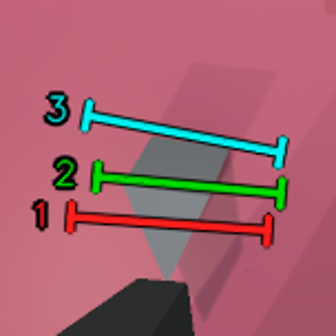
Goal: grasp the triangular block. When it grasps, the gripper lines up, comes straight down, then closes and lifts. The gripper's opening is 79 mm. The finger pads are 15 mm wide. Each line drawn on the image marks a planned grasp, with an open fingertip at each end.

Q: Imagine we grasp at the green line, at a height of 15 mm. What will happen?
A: It's held firmly, and lifts cleanly.
